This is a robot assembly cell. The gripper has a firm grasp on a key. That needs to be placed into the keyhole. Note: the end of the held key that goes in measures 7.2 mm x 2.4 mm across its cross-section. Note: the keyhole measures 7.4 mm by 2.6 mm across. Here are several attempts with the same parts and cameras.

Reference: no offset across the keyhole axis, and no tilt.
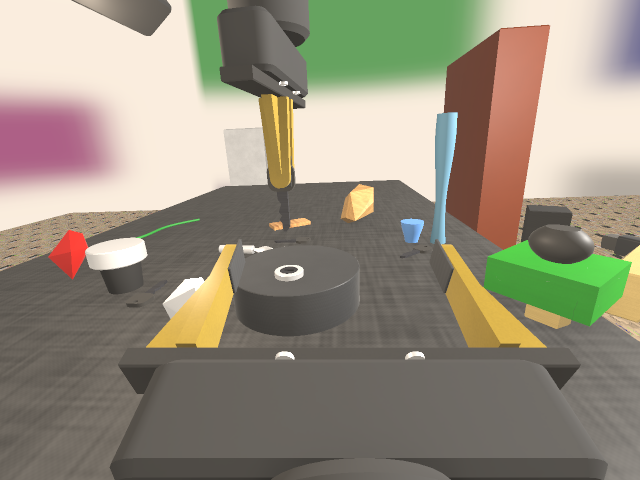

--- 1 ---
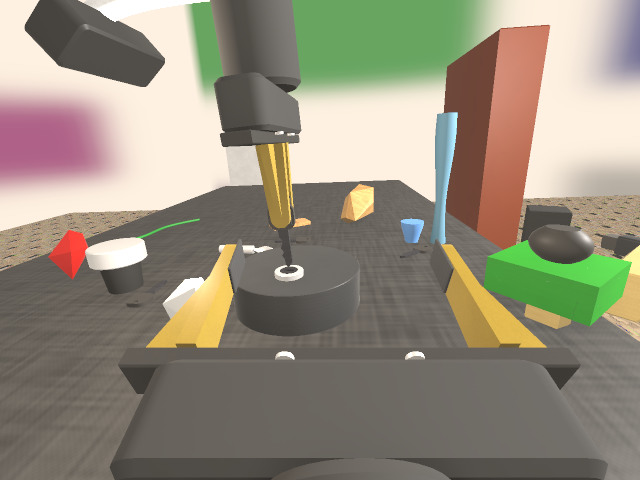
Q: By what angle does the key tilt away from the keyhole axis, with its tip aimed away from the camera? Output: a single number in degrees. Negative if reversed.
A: 2
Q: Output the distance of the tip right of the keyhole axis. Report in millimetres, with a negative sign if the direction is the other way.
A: -0.1

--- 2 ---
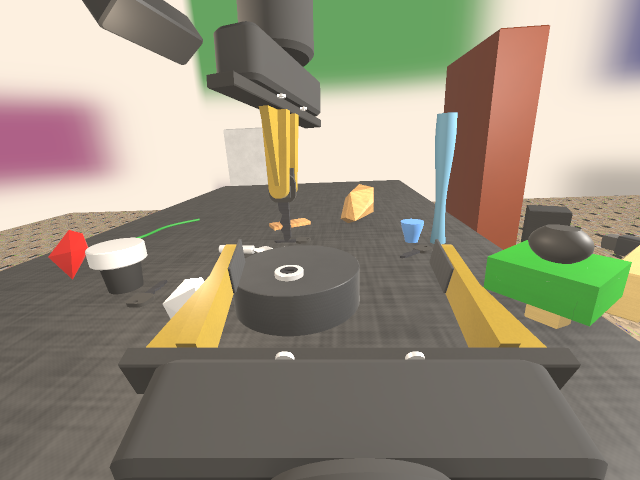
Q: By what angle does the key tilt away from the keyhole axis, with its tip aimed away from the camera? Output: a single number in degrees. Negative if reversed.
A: 0
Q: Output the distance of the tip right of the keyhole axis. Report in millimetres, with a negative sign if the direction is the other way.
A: 0.0

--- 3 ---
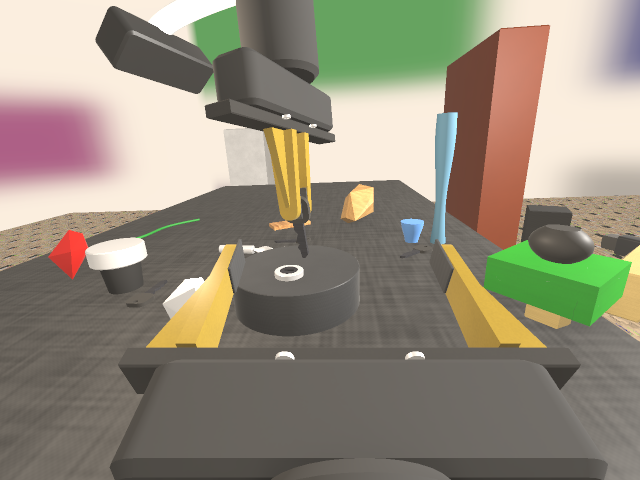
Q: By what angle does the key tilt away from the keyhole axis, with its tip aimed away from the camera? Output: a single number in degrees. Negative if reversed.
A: 12
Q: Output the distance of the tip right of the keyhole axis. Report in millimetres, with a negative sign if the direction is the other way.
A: 11.8

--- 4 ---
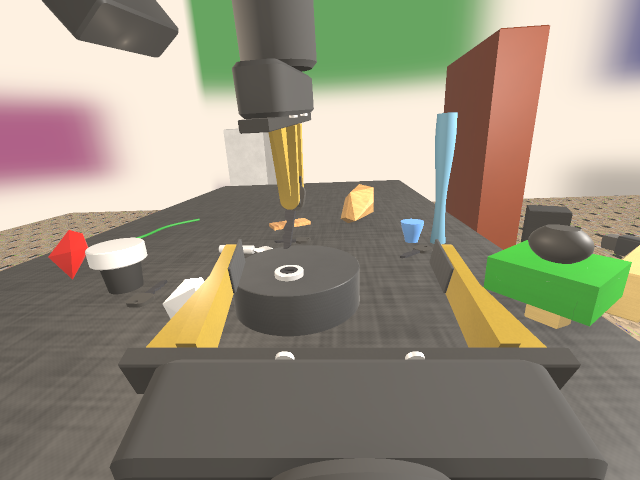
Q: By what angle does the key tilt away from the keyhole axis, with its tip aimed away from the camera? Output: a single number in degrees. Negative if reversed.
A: -13
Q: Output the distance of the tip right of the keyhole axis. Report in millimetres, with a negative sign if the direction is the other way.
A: -1.3

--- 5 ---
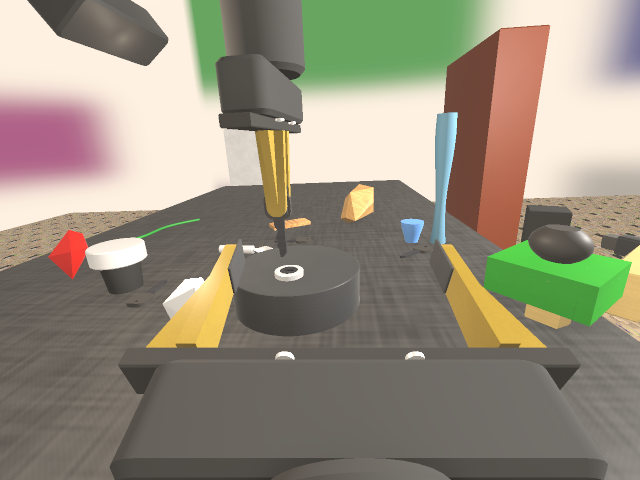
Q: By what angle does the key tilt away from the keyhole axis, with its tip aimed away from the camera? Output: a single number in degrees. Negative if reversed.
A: 2
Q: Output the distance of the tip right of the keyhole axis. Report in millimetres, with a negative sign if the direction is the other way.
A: -3.7

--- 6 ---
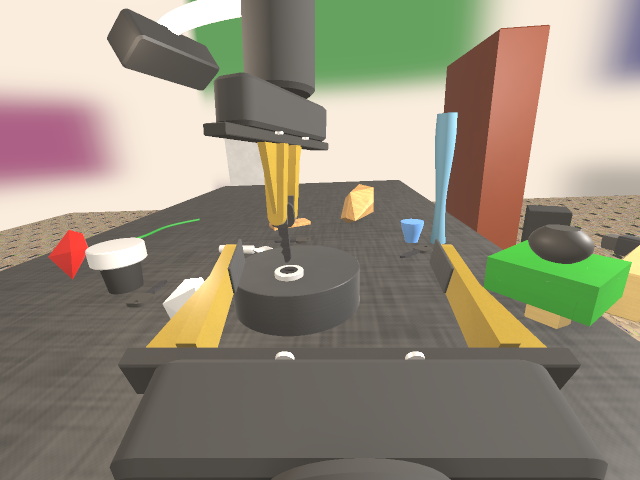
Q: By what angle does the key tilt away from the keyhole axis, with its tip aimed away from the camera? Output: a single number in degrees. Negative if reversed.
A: 4
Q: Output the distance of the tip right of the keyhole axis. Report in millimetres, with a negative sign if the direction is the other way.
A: -0.9

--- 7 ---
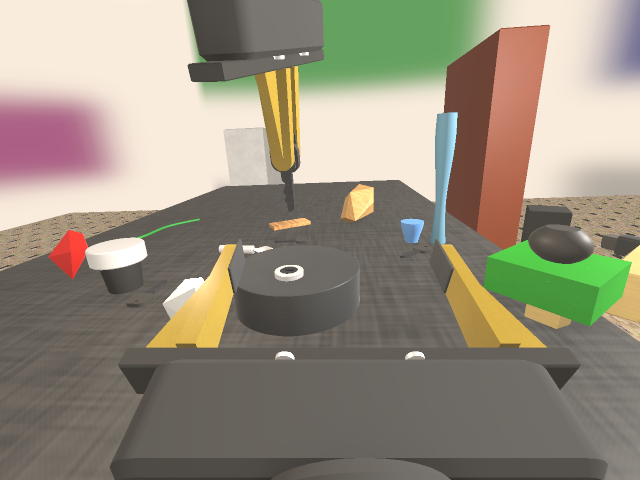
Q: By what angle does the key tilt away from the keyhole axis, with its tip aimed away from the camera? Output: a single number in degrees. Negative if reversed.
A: 15
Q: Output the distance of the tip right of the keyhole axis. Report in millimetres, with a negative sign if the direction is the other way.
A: 4.5
